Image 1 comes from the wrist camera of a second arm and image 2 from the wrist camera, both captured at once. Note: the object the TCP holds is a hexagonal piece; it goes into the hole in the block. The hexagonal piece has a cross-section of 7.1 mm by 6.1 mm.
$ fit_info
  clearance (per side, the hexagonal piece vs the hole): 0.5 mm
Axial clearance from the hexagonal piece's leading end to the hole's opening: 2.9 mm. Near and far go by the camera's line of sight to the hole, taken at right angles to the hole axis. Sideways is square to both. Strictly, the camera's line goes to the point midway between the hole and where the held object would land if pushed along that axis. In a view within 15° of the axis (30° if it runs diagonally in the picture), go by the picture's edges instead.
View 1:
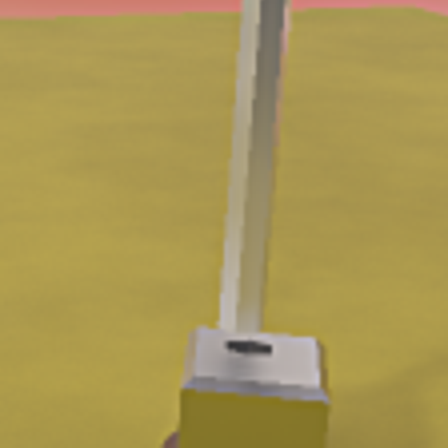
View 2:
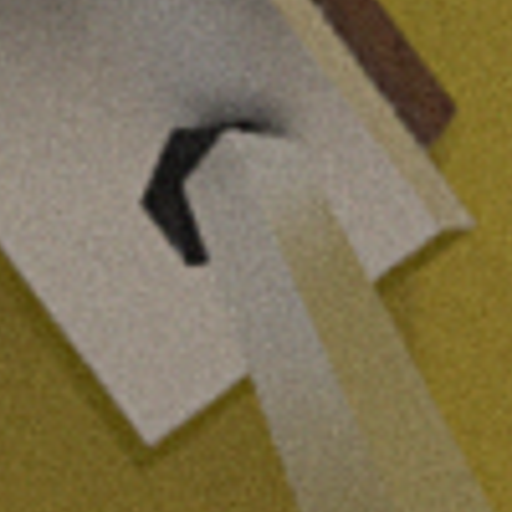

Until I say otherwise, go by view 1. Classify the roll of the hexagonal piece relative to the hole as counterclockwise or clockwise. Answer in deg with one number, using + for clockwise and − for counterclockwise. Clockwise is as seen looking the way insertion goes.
15.2
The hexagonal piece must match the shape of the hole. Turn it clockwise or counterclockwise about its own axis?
counterclockwise
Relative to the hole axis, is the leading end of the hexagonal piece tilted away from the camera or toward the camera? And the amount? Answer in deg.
0.0 deg
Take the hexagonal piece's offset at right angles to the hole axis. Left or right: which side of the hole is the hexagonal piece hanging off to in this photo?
left
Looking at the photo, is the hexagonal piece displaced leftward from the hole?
Yes
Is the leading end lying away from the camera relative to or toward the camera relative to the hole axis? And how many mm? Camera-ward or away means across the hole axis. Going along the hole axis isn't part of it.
away, 0.2 mm
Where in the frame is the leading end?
(240,328)
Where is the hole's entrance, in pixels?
(249,347)
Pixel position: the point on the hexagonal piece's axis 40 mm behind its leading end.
(262,54)
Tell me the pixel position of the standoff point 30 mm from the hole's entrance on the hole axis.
(266,148)
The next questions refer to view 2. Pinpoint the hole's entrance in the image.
(218,193)
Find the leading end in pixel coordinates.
(252,195)
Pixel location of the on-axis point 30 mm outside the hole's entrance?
(308,421)
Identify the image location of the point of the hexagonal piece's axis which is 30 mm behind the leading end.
(355,429)
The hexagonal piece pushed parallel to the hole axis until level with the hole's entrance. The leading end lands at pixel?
(245,178)
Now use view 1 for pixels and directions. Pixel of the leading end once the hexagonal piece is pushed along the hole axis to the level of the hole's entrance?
(239,346)
